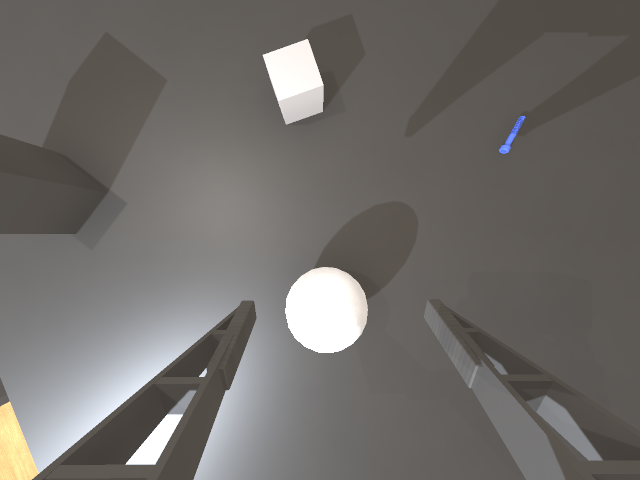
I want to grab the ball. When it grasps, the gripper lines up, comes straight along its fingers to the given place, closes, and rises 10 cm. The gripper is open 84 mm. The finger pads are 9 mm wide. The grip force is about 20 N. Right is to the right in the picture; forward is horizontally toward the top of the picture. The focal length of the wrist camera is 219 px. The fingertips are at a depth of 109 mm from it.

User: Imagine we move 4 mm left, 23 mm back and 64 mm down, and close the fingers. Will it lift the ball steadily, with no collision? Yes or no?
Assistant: Yes

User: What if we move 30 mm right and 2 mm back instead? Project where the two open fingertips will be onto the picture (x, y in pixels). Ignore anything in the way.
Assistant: (316, 312) and (485, 311)

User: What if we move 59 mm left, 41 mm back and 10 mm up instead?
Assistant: (120, 407) and (305, 405)
